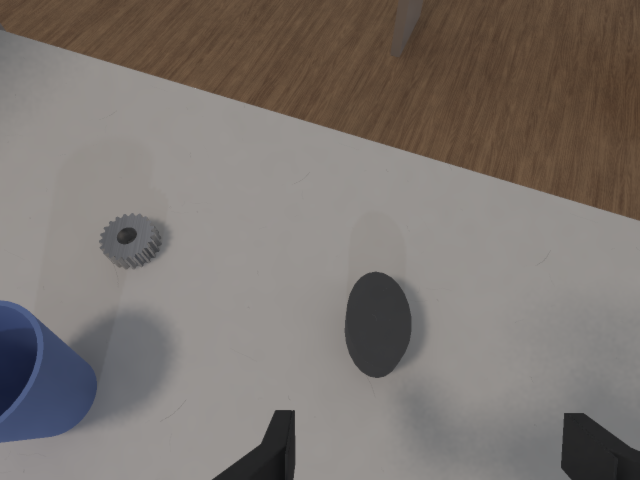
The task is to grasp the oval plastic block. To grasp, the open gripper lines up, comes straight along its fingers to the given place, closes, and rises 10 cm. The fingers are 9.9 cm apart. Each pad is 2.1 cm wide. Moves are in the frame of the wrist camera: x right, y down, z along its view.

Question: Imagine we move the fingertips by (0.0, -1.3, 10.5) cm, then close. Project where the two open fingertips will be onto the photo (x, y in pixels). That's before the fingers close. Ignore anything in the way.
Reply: (305, 337) and (464, 338)

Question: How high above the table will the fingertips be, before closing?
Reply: 4.0 cm

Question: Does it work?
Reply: No
